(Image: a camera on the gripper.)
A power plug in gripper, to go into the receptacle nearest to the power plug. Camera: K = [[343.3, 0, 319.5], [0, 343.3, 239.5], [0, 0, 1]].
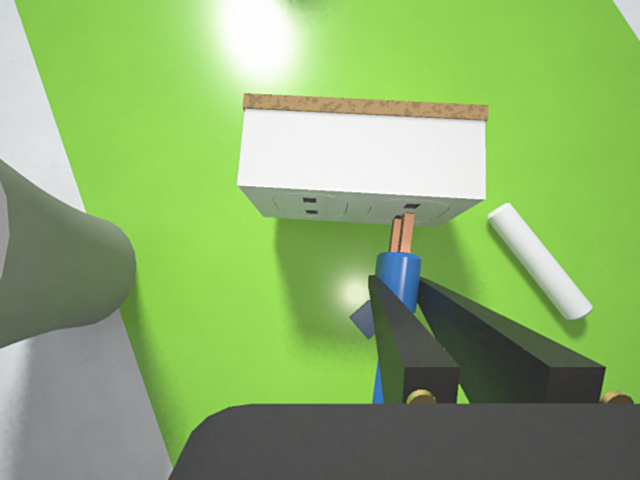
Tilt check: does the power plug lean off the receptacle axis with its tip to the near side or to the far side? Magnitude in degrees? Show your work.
If it were straight, the power plug would be seen about 77° from end-on
It's seen about 82° from end-on
Its rear end leans 82 - 77 = 5° to the far side, so its tip points to the near side
Final answer: near side, 5°
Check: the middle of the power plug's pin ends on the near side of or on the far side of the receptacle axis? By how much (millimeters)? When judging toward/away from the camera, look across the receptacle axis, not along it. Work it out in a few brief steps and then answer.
Tip at (402, 216), receptacle at (405, 212)
Gap along the axis ≈ 1.6 mm
Pushed straight in, it lands at (402, 213)
Its miss has a component of 1.0 px to the far side
Scale that way ≈ 0.51 px/mm
Offset = 1.0 / 0.51 = 2.0 mm
Final answer: far side, 2.0 mm
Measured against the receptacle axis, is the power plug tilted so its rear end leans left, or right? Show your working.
Tip at (402, 216)
30 mm back along its center line: (394, 279)
If it were straight, that would be at (400, 279)
The difference has a component of 5.9 px left
At about 2.2 px/mm, that's 5.9 / 2.2 = 2.7 mm
Its rear end leans asin(2.7 / 30) = 5° that way, so its tip points right
Final answer: left
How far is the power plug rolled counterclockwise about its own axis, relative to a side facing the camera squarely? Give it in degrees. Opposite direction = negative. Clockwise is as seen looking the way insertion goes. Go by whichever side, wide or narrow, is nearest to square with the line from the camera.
-12
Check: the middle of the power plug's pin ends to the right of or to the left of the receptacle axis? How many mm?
left, 1.4 mm
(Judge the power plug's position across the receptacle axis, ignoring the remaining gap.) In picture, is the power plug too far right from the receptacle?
No
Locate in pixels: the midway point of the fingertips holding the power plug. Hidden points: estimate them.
(391, 280)
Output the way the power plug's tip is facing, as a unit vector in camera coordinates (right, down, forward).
[0.13, -0.99, 0.05]
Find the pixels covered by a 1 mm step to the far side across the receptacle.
0.5
